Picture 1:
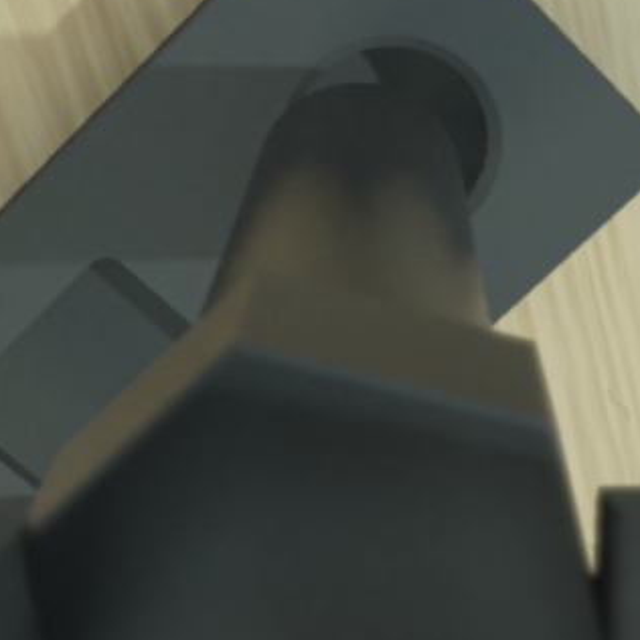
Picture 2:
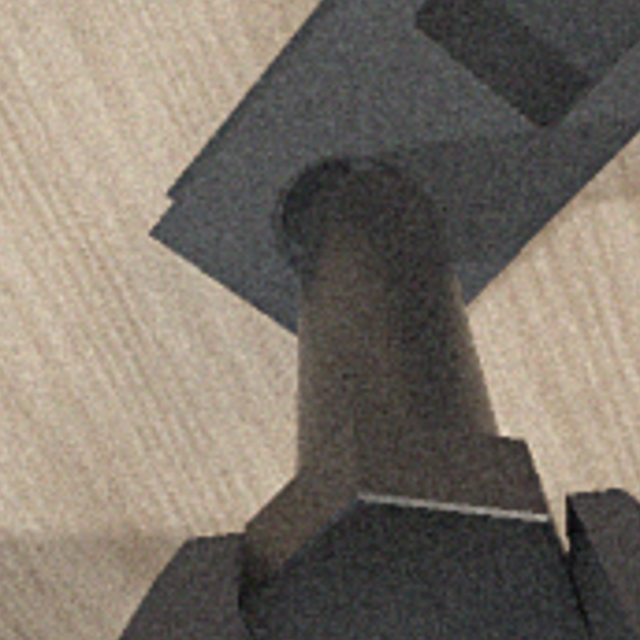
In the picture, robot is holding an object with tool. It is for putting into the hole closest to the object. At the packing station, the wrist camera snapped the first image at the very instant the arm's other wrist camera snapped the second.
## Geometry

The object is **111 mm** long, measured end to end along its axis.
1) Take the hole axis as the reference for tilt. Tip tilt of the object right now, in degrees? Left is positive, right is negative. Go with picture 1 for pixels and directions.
-2°

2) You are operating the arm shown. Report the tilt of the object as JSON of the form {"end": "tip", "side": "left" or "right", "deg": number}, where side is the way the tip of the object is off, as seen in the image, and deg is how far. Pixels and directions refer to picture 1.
{"end": "tip", "side": "right", "deg": 2}

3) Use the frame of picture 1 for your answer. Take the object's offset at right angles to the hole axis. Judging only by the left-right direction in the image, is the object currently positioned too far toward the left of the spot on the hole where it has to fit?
Yes

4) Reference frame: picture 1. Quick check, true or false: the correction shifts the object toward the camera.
True

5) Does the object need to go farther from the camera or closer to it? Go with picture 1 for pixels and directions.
Closer to the camera, by 2.1 mm.

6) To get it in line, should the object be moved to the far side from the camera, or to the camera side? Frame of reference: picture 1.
To the camera side, 2.1 mm.
